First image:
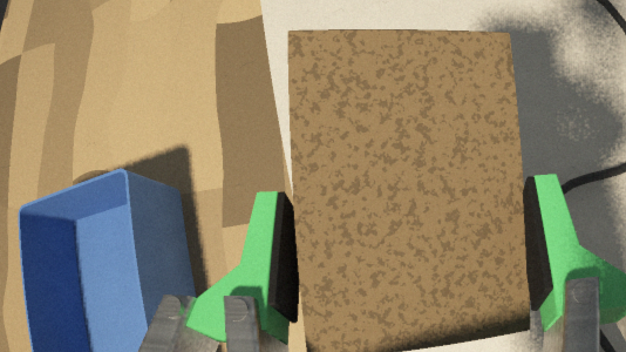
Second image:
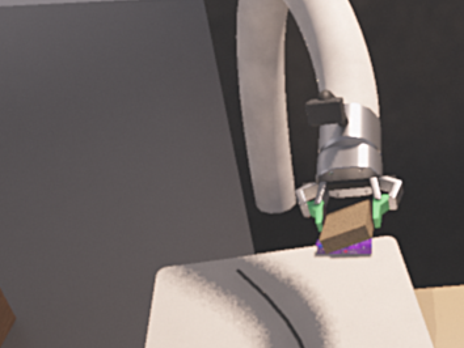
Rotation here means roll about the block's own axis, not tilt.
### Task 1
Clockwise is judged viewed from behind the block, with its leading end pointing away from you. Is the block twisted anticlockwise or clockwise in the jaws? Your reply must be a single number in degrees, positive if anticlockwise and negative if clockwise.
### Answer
-15.3
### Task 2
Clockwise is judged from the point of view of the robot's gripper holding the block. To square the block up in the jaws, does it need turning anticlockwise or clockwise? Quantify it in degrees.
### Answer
15.3° anticlockwise
